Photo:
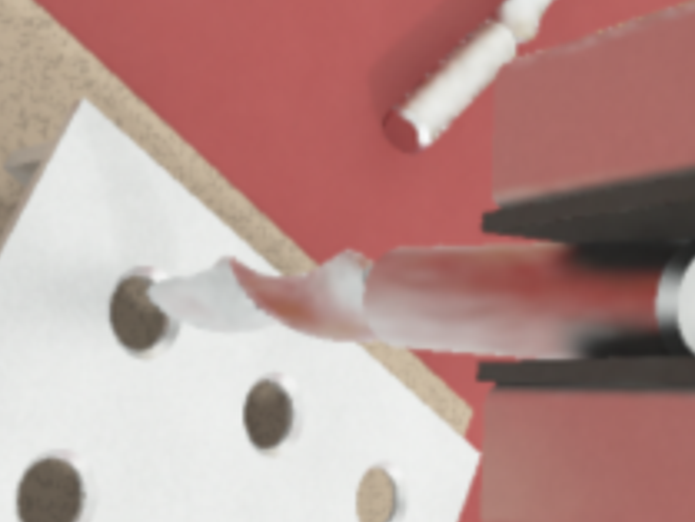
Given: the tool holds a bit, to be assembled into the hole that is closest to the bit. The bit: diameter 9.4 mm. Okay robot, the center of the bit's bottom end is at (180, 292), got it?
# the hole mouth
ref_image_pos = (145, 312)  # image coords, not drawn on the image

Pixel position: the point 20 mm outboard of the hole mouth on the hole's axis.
(254, 307)
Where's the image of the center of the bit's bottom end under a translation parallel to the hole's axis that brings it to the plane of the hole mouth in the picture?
(162, 294)
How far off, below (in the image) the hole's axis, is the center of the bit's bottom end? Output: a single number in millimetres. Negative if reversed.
-2.3
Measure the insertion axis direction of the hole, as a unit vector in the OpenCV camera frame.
[-0.64, 0.00, 0.77]
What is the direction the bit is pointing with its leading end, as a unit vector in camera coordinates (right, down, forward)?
[-0.48, -0.07, 0.87]
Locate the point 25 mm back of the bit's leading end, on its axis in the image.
(292, 295)
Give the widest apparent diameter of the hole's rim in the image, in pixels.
78
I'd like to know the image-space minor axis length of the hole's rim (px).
61
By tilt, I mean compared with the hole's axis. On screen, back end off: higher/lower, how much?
Lower, 3°
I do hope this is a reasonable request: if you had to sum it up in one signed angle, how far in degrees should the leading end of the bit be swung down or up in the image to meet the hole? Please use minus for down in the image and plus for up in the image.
-3°
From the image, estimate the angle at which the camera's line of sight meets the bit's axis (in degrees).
29
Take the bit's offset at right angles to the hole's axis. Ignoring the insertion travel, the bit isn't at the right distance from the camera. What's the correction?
Bring it closer to the camera.
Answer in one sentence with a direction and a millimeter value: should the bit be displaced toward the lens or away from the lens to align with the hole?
It should be displaced 2.9 mm toward the lens.
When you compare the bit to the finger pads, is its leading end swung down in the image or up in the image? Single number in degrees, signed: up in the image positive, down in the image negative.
+4
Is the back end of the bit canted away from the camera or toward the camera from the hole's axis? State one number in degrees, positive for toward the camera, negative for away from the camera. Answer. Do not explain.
+11
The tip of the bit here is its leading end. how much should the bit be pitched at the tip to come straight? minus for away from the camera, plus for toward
+11°
